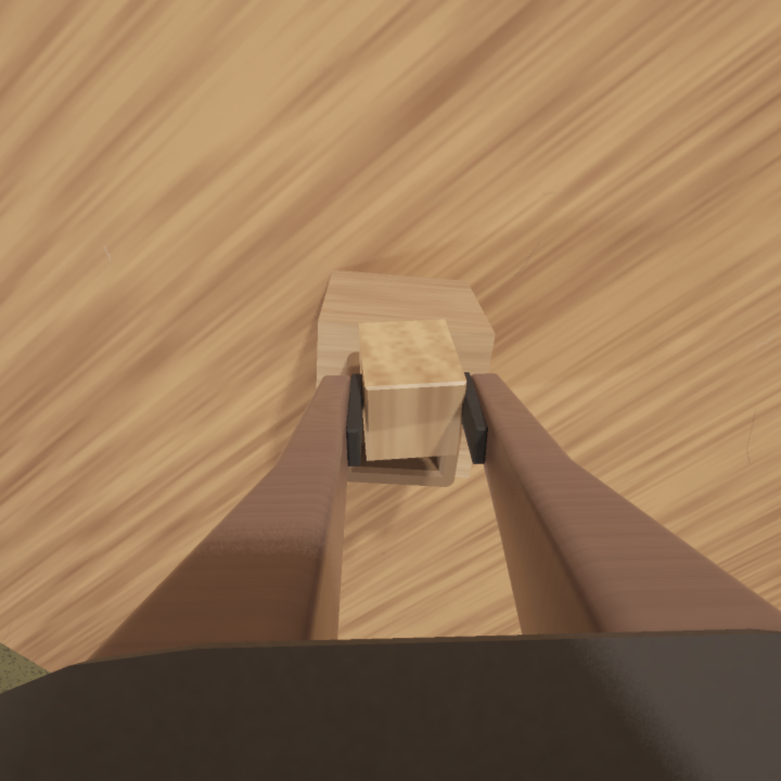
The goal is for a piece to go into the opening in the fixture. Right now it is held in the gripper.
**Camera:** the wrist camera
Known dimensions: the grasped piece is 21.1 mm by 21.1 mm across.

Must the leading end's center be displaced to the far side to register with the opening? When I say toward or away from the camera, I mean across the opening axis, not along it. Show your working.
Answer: Leading end at (401, 356), opening at (401, 435)
Gap along the axis ≈ 3.7 mm
Pushed straight in, it lands at (400, 350)
Its miss has a component of 84.7 px to the near side
Scale that way ≈ 3.26 px/mm
Offset = 84.7 / 3.26 = 26.0 mm
Final answer: Yes
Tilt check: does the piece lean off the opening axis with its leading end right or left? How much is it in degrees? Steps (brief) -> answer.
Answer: Leading end at (401, 356)
20 mm back along its center line: (411, 405)
If it were straight, that would be at (404, 392)
The difference has a component of 5.4 px right
At about 4.47 px/mm, that's 5.4 / 4.47 = 1.2 mm
Its back end leans asin(1.2 / 20) = 3° that way, so its leading end points left
Final answer: 3° left
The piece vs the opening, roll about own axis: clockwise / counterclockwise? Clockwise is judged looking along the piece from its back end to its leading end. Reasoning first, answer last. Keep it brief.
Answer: Across its leading end, its midline runs from (361, 358) to (439, 354)
Matched to the opening, that would run from (361, 355) to (439, 357)
So it's rolled about 5° counterclockwise
Final answer: Counterclockwise
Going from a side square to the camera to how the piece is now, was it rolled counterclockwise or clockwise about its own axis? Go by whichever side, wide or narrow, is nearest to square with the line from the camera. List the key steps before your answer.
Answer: Across its leading end, its midline runs from (361, 358) to (439, 354)
Square to the camera, that would run from (362, 363) to (439, 348)
So it's rolled about 10° clockwise
Final answer: Clockwise
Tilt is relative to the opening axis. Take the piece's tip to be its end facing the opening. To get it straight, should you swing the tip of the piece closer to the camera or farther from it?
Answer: farther
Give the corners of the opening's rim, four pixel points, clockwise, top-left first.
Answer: (361, 394), (450, 400), (439, 473), (356, 468)
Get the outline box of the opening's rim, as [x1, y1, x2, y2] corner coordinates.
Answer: [356, 394, 450, 473]
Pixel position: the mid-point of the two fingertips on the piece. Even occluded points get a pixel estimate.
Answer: (410, 388)
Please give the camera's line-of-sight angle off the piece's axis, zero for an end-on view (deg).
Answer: 35
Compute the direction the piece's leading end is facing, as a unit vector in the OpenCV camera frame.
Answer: [-0.11, -0.60, 0.79]
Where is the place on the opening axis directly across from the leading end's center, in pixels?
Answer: (402, 442)
